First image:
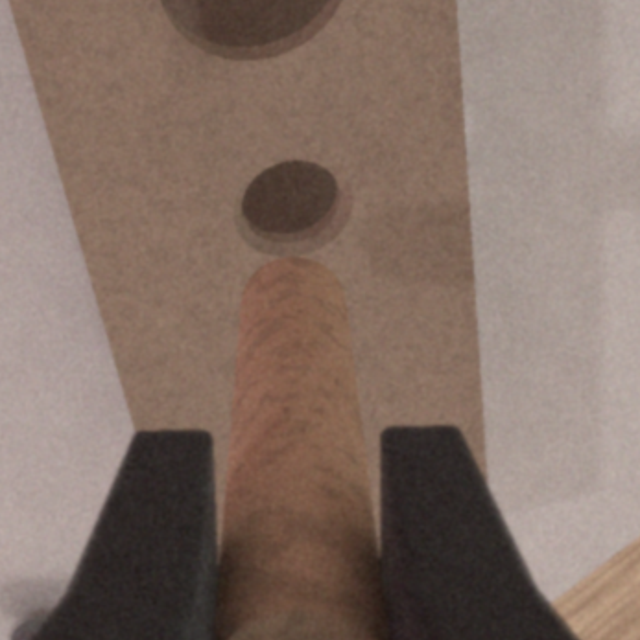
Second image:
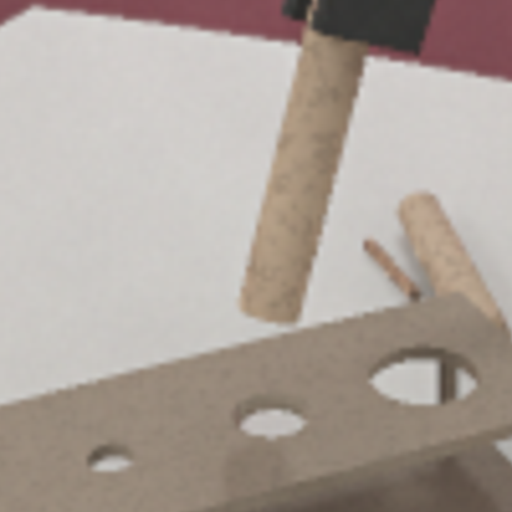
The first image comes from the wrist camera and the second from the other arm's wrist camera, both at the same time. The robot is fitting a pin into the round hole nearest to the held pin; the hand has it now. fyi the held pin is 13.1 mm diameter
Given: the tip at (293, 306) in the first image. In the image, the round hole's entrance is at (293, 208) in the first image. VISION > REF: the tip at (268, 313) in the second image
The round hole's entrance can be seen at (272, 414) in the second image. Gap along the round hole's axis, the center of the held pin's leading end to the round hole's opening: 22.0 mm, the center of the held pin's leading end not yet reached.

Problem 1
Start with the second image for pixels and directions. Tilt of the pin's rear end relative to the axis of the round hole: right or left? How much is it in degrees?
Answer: 15.5° right

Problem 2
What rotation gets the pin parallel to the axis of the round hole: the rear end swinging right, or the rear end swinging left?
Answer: Left
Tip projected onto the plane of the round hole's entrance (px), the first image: (263, 206)
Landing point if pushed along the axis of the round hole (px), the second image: (271, 403)

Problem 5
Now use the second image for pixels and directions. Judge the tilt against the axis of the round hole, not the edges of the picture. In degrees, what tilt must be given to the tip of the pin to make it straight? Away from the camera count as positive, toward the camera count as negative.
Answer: +14.4°

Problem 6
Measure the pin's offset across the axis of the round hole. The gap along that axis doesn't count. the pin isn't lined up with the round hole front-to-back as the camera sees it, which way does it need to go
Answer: forward, toward the camera
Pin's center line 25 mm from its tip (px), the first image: (295, 390)
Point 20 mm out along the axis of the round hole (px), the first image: (322, 298)
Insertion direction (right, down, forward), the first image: [-0.16, -0.58, 0.80]
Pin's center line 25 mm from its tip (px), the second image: (297, 197)
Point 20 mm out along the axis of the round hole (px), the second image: (269, 332)
